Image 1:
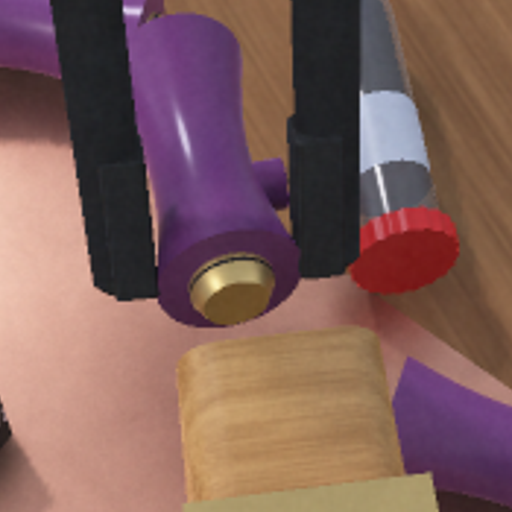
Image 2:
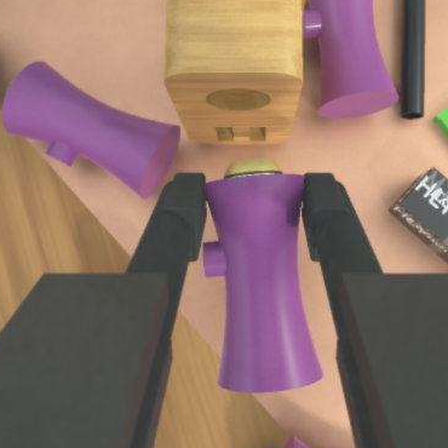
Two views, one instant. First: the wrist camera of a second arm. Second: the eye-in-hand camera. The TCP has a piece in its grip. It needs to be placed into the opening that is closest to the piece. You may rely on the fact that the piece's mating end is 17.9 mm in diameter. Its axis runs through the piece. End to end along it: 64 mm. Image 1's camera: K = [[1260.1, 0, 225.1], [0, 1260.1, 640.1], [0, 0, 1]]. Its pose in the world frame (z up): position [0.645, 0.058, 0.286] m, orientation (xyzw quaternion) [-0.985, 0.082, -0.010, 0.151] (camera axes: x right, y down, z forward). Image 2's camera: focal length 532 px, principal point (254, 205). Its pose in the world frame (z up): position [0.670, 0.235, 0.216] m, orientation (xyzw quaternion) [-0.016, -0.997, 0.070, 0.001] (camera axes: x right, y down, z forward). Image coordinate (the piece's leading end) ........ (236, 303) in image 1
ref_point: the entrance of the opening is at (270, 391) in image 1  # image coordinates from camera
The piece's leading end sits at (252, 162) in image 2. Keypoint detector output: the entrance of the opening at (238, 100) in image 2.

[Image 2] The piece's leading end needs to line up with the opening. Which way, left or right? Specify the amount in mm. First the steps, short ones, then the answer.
Tip at (252, 162), opening at (238, 100)
Gap along the axis ≈ 20.2 mm
Pushed straight in, it lands at (252, 98)
Its miss has a component of 13.7 px right
Scale that way ≈ 3.23 px/mm
Offset = 13.7 / 3.23 = 4.2 mm
Final answer: 4.2 mm left
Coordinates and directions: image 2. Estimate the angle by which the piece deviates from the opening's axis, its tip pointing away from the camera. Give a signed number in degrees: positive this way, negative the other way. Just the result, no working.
-4
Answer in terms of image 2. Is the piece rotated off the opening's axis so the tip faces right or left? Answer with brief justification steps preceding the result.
Tip at (252, 162)
50 mm back along its center line: (266, 329)
If it were straight, that would be at (251, 331)
The difference has a component of 14.9 px right
At about 3.41 px/mm, that's 14.9 / 3.41 = 4.4 mm
Its tail end leans asin(4.4 / 50) = 5° that way, so its tip points left
Final answer: Left
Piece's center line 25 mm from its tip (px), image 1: (211, 208)
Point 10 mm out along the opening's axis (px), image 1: (263, 348)
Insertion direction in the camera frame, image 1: [0.13, 0.95, -0.30]
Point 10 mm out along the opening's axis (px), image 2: (238, 131)
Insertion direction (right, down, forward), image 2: [0.00, -0.99, 0.14]
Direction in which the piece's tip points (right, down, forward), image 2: [-0.09, -0.99, 0.07]
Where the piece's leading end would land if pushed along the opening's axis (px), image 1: (250, 390)
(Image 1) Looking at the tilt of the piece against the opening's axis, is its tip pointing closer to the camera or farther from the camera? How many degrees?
3 degrees closer
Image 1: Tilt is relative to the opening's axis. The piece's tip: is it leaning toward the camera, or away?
toward
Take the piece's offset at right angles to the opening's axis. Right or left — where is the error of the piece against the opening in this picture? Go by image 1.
Left
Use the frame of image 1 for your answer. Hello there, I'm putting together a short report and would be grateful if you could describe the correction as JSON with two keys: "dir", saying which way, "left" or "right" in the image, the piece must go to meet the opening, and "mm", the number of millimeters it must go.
{"dir": "right", "mm": 4.1}
